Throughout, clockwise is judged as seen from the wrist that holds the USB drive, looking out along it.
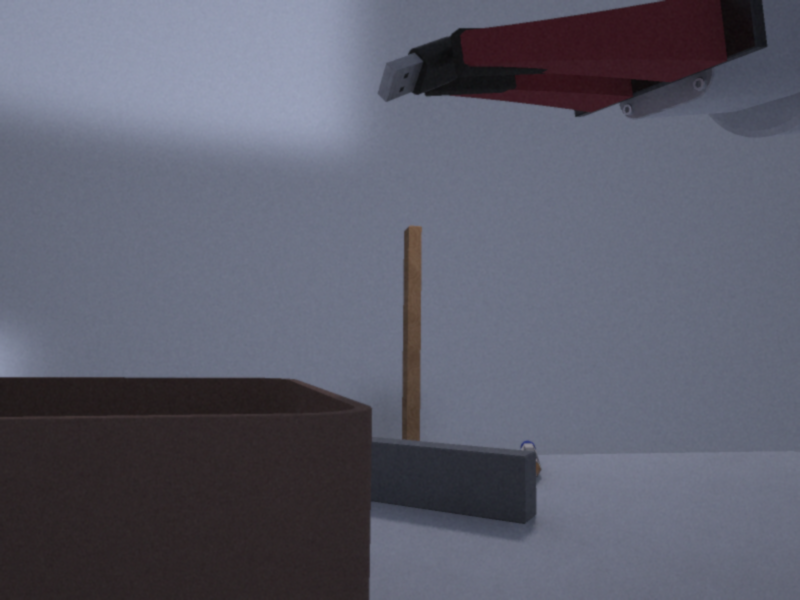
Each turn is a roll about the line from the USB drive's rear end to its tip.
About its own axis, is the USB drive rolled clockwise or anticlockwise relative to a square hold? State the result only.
clockwise
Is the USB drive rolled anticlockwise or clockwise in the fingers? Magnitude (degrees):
clockwise, 31°
